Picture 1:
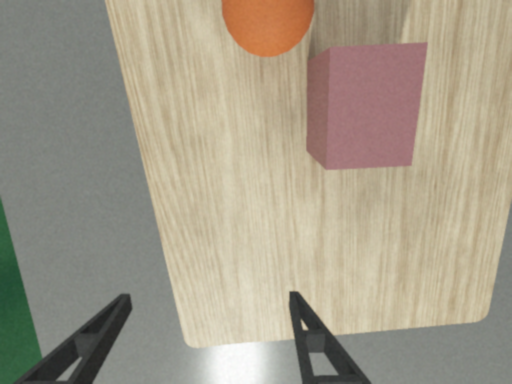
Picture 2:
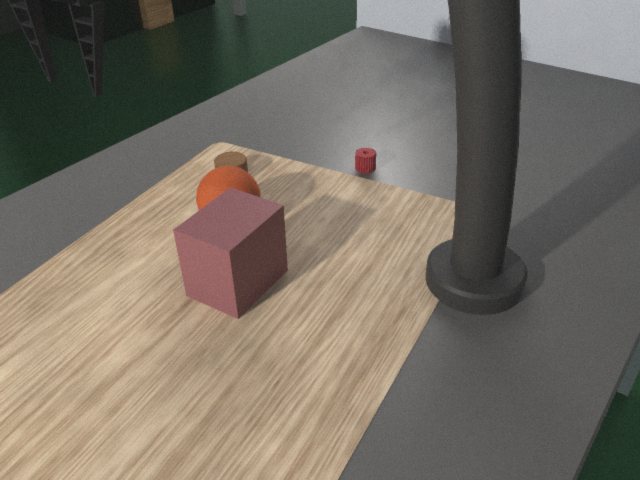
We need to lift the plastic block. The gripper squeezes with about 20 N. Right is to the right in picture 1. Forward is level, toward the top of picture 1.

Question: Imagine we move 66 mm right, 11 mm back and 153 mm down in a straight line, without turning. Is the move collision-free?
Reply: Yes
